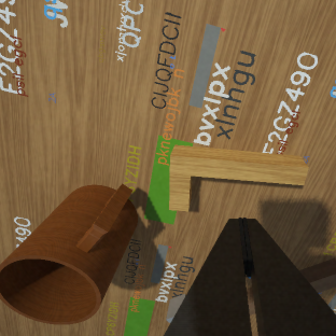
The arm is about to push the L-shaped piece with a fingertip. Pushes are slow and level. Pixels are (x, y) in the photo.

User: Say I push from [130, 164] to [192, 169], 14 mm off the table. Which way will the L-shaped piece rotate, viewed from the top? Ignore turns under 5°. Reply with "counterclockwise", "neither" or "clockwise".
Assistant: neither
